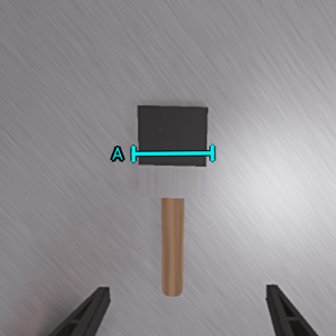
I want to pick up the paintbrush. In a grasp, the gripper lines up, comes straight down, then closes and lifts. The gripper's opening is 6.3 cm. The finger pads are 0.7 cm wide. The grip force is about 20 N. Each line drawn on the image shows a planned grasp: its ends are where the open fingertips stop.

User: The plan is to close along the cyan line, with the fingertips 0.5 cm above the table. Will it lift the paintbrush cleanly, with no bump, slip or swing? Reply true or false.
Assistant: true
